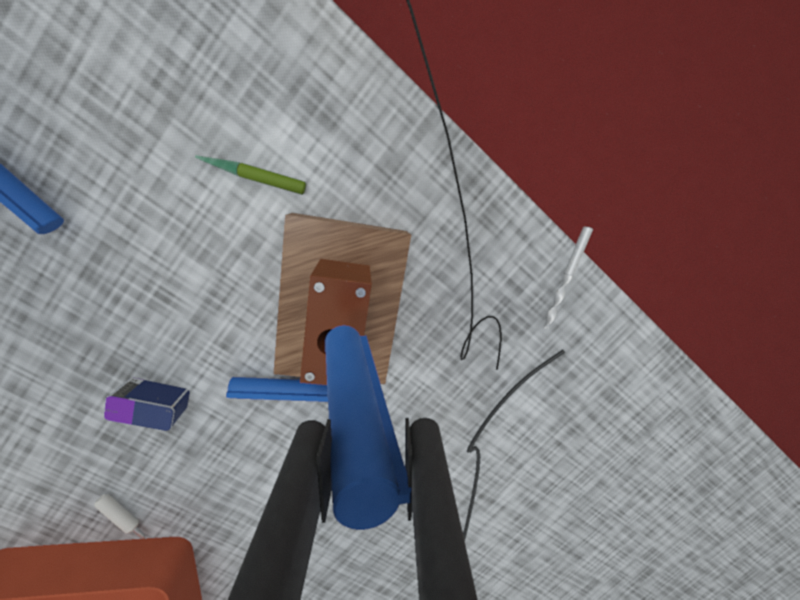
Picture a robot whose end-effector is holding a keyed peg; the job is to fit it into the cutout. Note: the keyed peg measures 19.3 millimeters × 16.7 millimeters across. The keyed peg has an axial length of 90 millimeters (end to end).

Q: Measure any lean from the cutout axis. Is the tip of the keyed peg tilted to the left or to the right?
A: The tip is tilted to the left.

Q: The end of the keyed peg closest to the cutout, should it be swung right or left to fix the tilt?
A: It should be swung right.

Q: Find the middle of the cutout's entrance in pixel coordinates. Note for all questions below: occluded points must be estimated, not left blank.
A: (331, 342)

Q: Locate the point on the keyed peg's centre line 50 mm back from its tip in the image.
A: (352, 404)

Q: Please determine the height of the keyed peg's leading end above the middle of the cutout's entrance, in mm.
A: 33.0 mm

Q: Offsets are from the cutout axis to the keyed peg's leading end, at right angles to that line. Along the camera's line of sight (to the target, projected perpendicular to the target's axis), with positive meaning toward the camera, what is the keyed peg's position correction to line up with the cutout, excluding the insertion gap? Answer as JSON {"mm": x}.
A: {"mm": -16.5}

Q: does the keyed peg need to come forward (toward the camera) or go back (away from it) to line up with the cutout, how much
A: back, 16.5 mm

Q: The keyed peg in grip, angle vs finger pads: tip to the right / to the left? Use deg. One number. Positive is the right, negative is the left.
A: -11

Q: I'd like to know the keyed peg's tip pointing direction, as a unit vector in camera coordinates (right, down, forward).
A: [-0.21, -0.33, 0.92]

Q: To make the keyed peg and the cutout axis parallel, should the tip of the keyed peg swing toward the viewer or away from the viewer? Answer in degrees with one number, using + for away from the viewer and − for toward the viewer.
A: 1

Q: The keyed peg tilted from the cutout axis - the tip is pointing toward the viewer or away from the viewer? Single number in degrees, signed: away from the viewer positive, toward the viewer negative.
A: -1

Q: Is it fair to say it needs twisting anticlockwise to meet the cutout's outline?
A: No

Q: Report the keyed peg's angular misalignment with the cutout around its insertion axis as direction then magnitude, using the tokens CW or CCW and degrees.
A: CCW 10

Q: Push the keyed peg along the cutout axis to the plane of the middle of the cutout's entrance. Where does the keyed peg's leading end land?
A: (346, 317)

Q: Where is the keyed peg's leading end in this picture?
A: (343, 341)

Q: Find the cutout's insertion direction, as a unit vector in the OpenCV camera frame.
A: [-0.10, -0.30, 0.95]

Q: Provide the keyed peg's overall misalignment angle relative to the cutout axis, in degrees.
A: 7°
